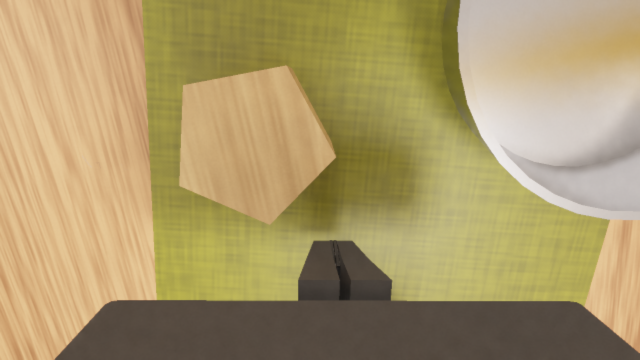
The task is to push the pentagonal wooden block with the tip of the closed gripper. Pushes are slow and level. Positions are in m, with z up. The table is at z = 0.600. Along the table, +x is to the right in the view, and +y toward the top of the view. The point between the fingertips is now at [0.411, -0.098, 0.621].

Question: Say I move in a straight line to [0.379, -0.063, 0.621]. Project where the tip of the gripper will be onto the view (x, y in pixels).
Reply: [256, 176]

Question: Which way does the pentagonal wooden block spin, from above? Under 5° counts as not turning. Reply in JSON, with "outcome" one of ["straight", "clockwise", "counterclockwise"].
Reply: {"outcome": "clockwise"}

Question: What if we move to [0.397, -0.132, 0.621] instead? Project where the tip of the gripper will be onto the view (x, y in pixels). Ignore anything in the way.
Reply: [301, 319]

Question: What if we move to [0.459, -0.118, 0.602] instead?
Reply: [423, 269]
